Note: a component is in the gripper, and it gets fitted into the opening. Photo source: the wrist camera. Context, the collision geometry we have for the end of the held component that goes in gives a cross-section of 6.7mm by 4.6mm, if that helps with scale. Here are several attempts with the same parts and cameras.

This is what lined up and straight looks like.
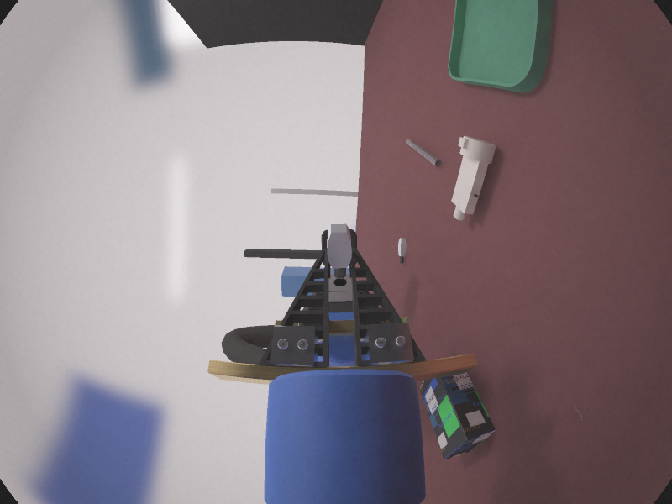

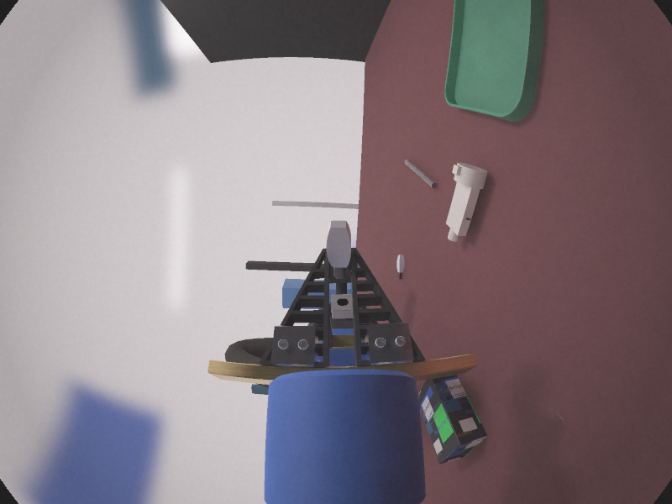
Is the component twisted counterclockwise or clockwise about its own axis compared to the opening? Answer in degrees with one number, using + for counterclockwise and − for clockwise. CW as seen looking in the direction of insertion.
-4

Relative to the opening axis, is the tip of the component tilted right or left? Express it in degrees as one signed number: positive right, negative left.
0
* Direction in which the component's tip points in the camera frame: [0.03, 0.71, 0.71]

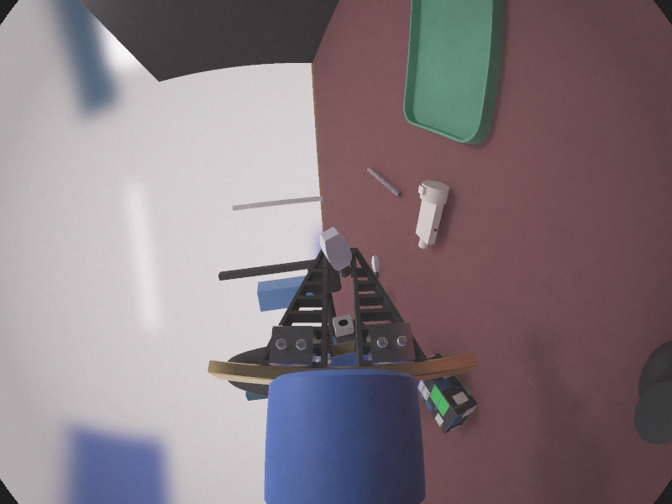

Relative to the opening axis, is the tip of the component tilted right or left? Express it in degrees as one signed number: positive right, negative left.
12
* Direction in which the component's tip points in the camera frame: [0.24, 0.55, 0.80]

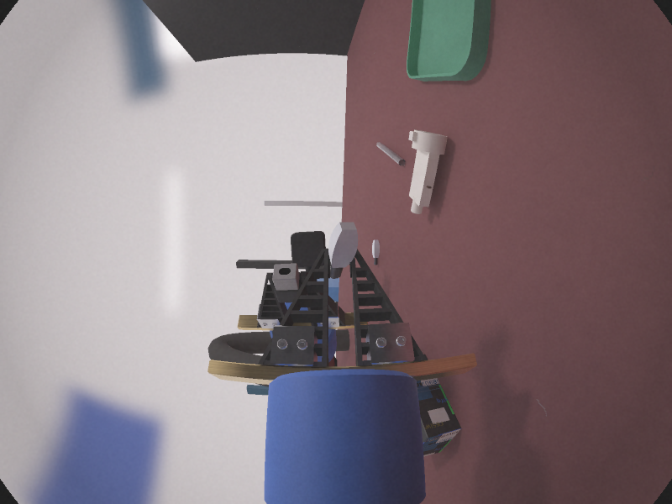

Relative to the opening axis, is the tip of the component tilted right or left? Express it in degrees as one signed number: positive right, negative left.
-11
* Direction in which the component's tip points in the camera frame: [-0.17, 0.68, 0.72]

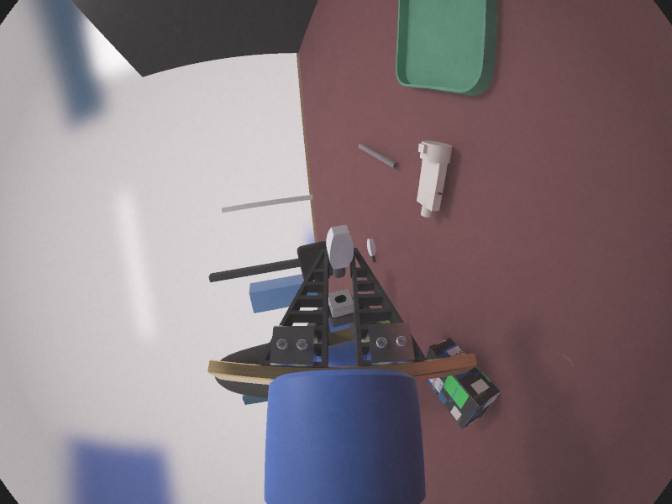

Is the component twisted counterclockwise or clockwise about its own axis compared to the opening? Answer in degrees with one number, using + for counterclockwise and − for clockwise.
-3

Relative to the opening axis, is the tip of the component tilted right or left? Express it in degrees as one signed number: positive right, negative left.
-2
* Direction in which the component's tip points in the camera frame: [0.00, 0.62, 0.79]
